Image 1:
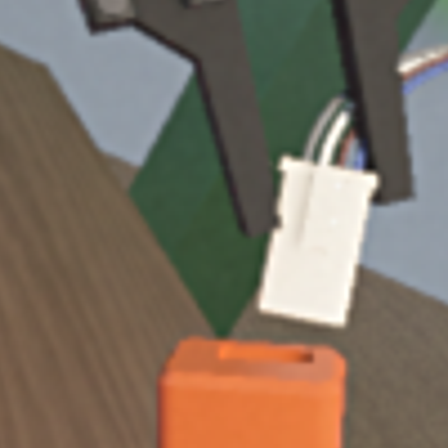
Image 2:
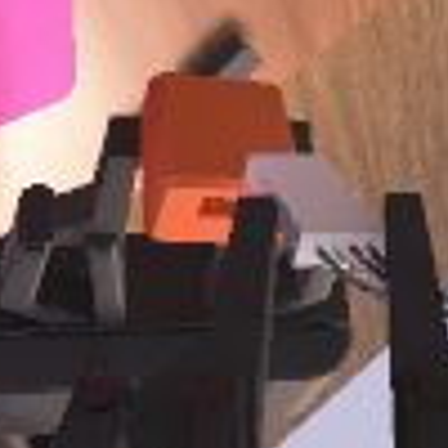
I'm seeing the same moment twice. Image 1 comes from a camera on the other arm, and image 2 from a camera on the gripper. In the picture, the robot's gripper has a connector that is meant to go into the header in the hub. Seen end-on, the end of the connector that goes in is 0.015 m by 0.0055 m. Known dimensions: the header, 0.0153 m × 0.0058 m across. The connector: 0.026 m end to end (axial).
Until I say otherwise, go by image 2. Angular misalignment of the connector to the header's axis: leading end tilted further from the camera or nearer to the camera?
further
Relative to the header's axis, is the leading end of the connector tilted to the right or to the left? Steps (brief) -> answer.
Leading end at (284, 166)
20 mm back along its center line: (327, 226)
If it were straight, that would be at (303, 254)
The difference has a component of 29.1 px to the right
At about 5.98 px/mm, that's 29.1 / 5.98 = 4.9 mm
Its rear end leans asin(4.9 / 20) = 14° that way, so its leading end points to the left
Answer: left
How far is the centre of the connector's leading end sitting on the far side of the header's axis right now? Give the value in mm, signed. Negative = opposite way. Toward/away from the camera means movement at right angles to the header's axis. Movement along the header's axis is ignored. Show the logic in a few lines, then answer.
Image 2: leading end at (284, 166), header at (238, 209)
Image 1: leading end at (300, 317), header at (266, 354)
Let g be the gap along the axis, d the offset away from image 2's camera, and s the offset to the right in image 2
s ≈ 9.7 mm
In image 2 it looks -6.1 mm out along the axis: 0.78 g + 0.63 d - 0.02 s = -6.1
In image 1 it looks 6.7 mm out along the axis: 0.94 g - 0.34 d + 0.1 s = 6.7
Solving: g = 1.9 mm, d = -11.7 mm
Answer: -11.7
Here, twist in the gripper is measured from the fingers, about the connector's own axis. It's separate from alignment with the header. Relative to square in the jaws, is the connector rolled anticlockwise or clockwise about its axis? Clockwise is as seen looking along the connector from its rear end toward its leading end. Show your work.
Across its leading end, its midline runs from (246, 166) to (320, 166)
Square in the fingers, that would run from (245, 176) to (321, 157)
So it's rolled about 15° clockwise
Answer: clockwise
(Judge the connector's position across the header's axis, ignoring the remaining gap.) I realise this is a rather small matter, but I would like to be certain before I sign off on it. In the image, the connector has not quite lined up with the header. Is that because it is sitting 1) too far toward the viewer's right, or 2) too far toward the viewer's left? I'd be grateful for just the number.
1
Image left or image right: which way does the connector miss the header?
Image right
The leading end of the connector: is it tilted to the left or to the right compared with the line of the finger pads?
left
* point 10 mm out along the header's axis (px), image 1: (268, 295)
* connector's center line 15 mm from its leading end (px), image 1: (317, 233)
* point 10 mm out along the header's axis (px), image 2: (245, 251)
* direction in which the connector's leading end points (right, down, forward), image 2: [-0.43, -0.41, 0.81]
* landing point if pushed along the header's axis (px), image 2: (282, 159)
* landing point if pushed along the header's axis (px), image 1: (300, 327)
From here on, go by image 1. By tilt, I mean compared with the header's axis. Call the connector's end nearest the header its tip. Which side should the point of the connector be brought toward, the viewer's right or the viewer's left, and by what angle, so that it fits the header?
The viewer's right, 9°
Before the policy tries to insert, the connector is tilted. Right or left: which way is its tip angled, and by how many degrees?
Left, 9 degrees
